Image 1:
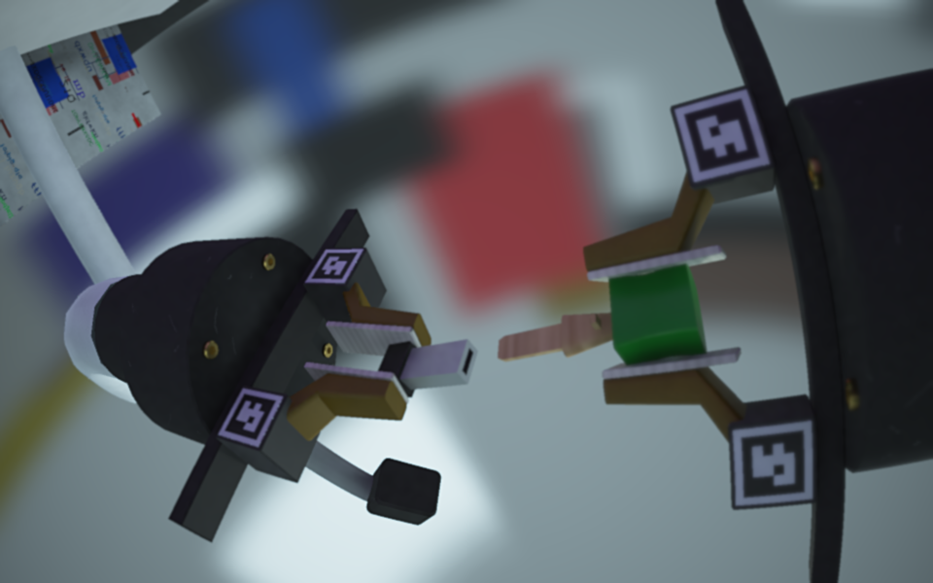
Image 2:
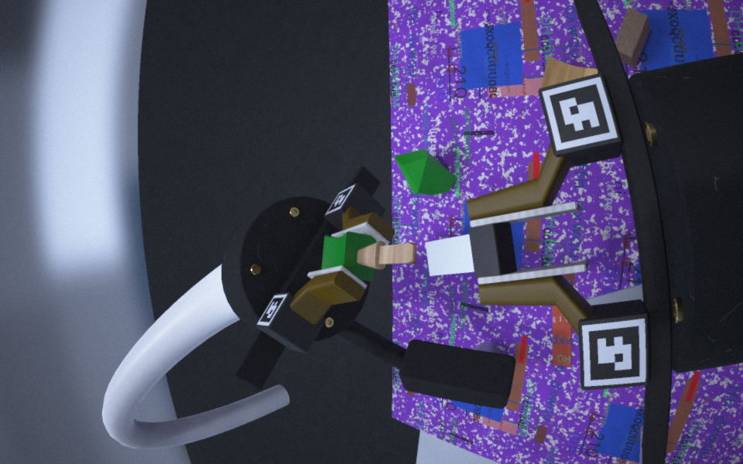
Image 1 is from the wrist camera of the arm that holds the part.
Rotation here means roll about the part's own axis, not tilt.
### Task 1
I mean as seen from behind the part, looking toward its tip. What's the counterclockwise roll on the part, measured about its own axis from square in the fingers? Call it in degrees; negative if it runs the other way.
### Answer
-29
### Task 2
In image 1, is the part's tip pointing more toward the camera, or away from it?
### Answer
Away
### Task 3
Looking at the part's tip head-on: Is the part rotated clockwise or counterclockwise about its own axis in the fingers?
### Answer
Counterclockwise
